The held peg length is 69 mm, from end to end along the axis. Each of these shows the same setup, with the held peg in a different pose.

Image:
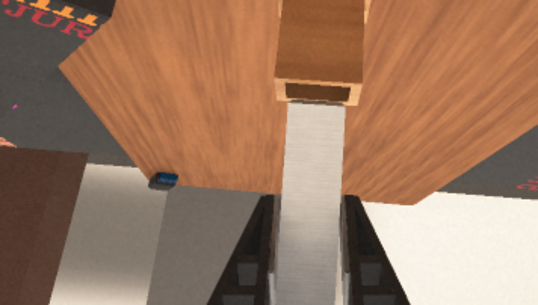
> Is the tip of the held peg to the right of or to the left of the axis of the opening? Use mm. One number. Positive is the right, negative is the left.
0.1
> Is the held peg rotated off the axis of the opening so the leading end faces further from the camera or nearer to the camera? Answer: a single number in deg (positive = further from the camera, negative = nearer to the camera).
-21
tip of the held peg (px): [317, 101]
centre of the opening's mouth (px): [317, 92]

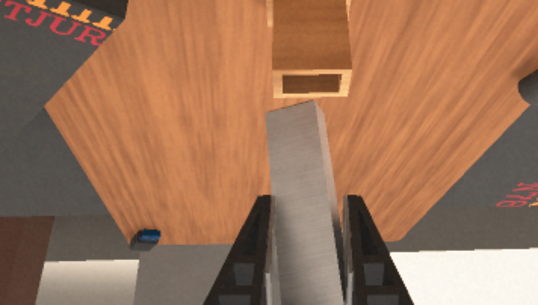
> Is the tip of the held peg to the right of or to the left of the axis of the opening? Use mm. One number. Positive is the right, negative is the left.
-4.8
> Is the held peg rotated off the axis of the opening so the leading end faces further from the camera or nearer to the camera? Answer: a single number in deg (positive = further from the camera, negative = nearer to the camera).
0
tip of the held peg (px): [294, 110]
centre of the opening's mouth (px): [311, 84]

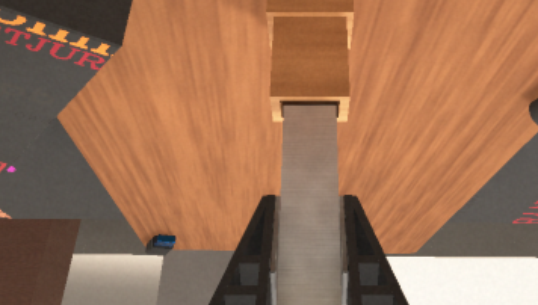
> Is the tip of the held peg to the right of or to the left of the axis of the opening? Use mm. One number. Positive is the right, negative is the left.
0.0
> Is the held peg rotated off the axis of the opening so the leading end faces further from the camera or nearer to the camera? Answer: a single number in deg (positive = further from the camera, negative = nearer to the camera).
0
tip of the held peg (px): [309, 110]
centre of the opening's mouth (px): [309, 109]

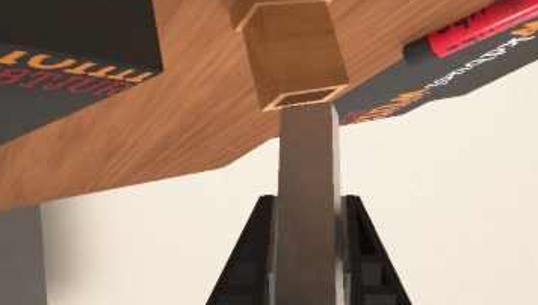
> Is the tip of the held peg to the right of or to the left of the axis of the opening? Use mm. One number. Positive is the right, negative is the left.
0.5
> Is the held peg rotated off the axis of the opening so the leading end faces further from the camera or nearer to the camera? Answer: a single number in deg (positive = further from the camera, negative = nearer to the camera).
15
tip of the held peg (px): [310, 110]
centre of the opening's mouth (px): [305, 97]

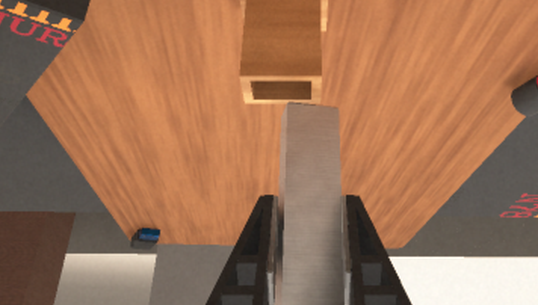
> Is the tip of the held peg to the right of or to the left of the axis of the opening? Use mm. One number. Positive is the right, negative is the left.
7.6
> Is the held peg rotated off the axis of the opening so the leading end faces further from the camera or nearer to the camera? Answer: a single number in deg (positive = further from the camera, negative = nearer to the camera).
0
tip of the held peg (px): [309, 110]
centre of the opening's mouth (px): [281, 90]

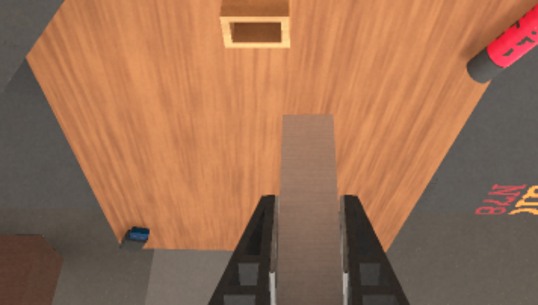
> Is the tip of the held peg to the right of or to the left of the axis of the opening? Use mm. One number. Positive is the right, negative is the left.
16.2
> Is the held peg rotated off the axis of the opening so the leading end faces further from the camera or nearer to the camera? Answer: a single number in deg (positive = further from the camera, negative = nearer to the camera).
10
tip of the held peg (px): [307, 122]
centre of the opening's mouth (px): [256, 32]

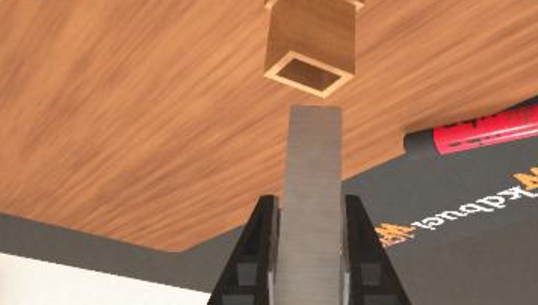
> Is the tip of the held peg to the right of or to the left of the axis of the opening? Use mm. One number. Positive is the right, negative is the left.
2.8
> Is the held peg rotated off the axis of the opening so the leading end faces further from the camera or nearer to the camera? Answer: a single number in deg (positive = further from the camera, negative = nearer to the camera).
0
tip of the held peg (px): [316, 112]
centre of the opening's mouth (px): [308, 75]

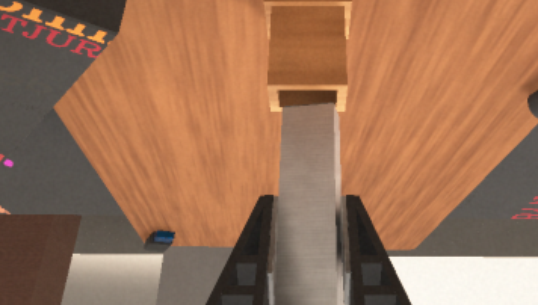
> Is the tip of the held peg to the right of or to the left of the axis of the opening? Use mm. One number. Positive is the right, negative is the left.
1.0
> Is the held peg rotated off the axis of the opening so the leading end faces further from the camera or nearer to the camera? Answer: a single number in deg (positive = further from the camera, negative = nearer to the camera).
0
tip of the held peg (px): [311, 109]
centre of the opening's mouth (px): [307, 98]
